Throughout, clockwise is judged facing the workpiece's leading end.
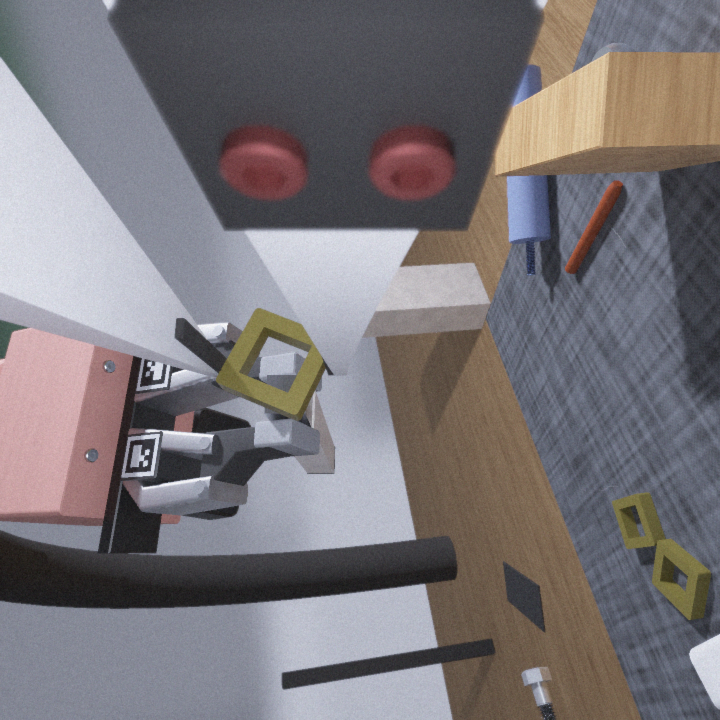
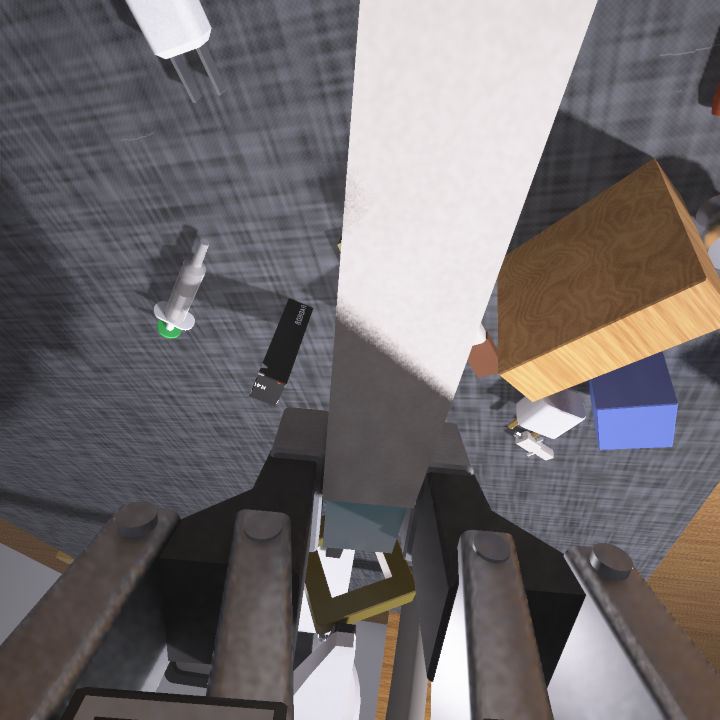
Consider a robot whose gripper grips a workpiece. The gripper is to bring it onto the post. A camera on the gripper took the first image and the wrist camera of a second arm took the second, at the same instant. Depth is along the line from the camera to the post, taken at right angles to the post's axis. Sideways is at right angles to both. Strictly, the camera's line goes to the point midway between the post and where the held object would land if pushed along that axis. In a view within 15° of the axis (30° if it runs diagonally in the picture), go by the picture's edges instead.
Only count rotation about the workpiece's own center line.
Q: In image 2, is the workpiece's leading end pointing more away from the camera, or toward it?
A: toward
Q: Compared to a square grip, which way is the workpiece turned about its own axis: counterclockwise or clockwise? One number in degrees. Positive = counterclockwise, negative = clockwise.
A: +23
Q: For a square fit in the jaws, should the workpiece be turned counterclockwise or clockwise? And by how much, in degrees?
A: clockwise, 23°
